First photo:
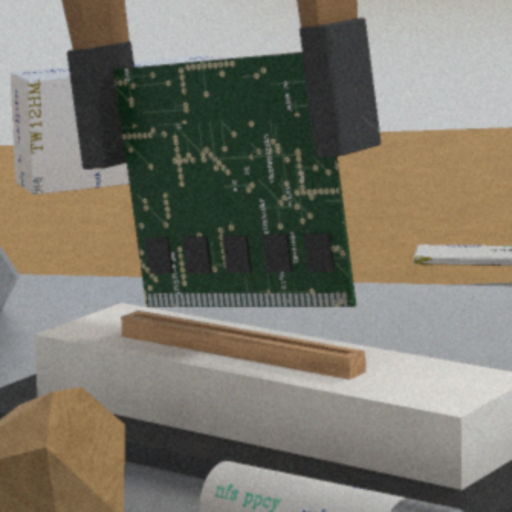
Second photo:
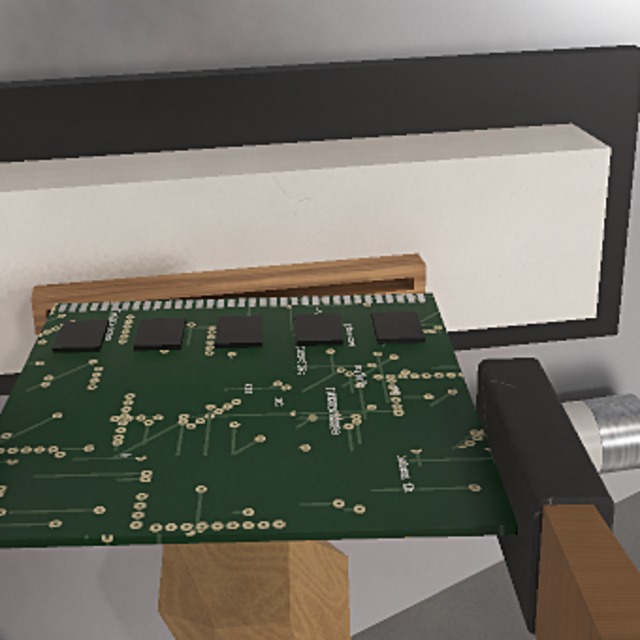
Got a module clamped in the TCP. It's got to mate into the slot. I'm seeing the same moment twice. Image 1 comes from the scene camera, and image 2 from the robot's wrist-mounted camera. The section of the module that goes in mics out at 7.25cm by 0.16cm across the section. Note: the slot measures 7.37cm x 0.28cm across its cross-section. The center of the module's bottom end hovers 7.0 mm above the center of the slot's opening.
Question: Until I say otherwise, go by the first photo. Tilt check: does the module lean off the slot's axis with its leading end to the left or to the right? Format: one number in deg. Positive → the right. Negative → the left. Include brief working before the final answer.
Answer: Leading end at [247, 306]
50 mm back along its center line: [224, 129]
If it were straight, that would be at [242, 130]
The difference has a component of 18.4 px to the left
At about 3.64 px/mm, that's 18.4 / 3.64 = 5.1 mm
Its rear end leans asin(5.1 / 50) = 6° that way, so its leading end points to the right
So: 6

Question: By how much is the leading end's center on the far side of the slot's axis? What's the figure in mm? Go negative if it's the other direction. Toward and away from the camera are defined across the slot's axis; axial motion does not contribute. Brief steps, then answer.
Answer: The first photo: leading end at [247, 306], slot at [239, 333]
The second photo: leading end at [243, 301], slot at [234, 299]
Let g be the gap along the axis, d the offset away from the first photo's camera, and s the offset to the right in the first photo
s ≈ 2.6 mm
In the first photo it looks 7.1 mm out along the axis: 0.96 g + 0.28 d = 7.1
In the second photo it looks 0.8 mm out along the axis: 0.44 g - 0.8 d - 0.41 s = 0.8
Solving: g = 7.0 mm, d = 1.5 mm
So: 1.5

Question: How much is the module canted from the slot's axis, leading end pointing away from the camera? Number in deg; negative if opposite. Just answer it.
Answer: -6
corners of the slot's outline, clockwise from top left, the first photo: [134, 315], [140, 313], [351, 351], [345, 354]
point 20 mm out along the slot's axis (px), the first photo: [236, 263]
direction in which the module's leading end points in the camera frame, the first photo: [0.13, 0.99, 0.07]
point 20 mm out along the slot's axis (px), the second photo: [245, 347]
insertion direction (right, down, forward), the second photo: [-0.14, -0.33, 0.93]
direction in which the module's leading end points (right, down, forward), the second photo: [0.00, -0.32, 0.95]
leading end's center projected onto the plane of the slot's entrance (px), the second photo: [239, 286]
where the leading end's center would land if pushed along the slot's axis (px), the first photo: [248, 331]

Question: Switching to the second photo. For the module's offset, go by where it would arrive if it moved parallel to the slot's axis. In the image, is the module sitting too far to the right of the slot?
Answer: Yes

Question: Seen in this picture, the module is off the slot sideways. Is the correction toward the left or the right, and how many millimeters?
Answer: Toward the left, 1.6 mm
